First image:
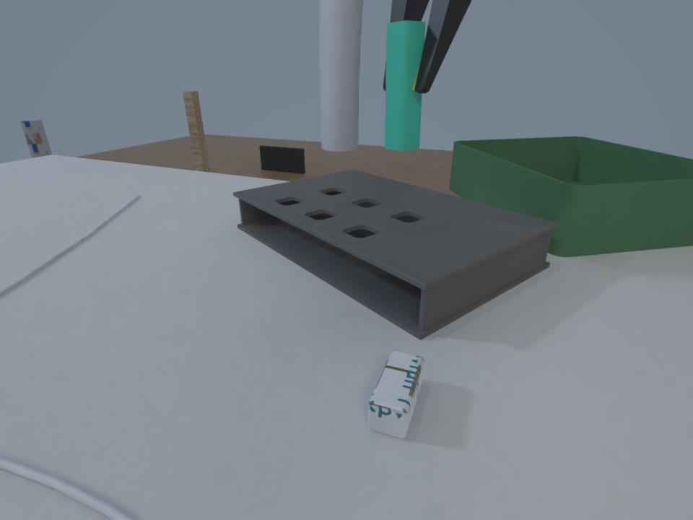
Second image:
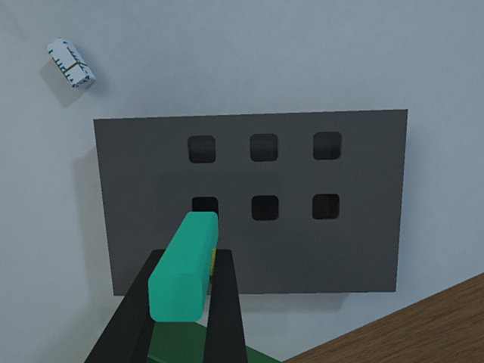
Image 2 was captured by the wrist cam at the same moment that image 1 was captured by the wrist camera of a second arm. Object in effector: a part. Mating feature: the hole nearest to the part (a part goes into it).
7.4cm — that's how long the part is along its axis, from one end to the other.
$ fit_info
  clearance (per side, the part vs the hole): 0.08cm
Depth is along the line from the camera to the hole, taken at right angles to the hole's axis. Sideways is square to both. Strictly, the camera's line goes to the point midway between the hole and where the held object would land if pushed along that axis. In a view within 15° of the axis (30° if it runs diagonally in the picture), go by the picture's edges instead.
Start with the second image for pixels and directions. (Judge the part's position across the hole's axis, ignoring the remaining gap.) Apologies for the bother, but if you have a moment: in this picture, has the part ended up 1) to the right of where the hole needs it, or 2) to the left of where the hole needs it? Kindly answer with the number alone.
1
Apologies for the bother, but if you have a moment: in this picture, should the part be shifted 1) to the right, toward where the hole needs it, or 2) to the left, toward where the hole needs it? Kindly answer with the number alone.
2
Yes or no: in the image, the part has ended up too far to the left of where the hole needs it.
No
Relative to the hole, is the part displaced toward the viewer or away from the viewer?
Toward the viewer
